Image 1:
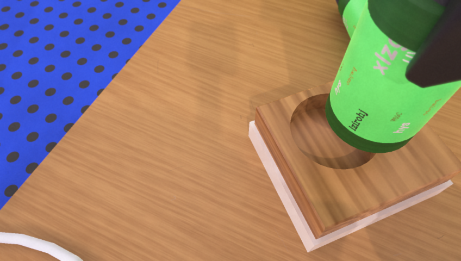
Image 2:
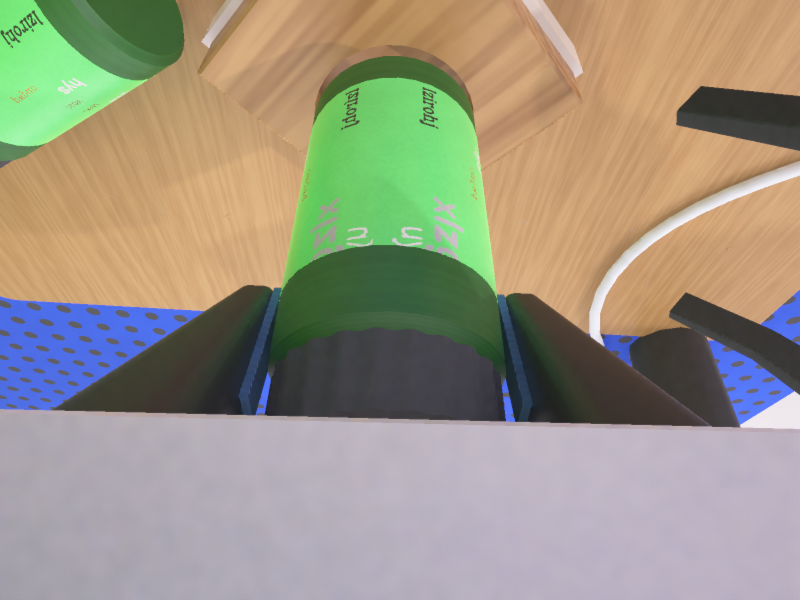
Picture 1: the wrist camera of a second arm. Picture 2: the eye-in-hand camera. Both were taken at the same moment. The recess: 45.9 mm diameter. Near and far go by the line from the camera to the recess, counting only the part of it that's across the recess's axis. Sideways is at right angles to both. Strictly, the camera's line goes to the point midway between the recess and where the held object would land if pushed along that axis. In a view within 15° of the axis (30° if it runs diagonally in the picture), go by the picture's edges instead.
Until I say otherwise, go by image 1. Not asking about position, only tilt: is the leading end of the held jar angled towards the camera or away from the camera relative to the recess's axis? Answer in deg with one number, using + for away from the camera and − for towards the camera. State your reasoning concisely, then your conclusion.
Leading end at (368, 116)
50 mm back along its center line: (421, 32)
If it were straight, that would be at (421, 30)
The difference has a component of 1.4 px towards the camera
At about 1.98 px/mm, that's 1.4 / 1.98 = 0.7 mm
Its back end leans asin(0.7 / 50) = 1° that way, so its leading end points away from the camera
Final answer: 1
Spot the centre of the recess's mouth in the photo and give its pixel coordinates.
(334, 128)
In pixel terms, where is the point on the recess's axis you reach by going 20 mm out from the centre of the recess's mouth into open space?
(346, 105)
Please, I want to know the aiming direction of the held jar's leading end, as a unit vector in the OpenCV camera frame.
[0.01, 0.51, 0.86]
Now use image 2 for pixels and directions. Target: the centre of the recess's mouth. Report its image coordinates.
(394, 124)
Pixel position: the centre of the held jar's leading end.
(394, 129)
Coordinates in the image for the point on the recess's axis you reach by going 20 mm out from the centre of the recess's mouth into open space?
(391, 168)
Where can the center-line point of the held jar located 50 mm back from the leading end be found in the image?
(389, 284)
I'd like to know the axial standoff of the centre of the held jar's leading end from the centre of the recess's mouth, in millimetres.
17.9 mm
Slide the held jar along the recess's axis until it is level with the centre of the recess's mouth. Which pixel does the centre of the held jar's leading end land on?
(396, 89)
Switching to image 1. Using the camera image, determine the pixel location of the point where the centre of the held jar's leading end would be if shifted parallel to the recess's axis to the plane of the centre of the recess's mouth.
(355, 136)
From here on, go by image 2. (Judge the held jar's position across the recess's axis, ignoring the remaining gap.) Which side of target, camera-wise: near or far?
Near.
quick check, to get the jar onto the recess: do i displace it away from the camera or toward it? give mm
away from the camera, 10.8 mm
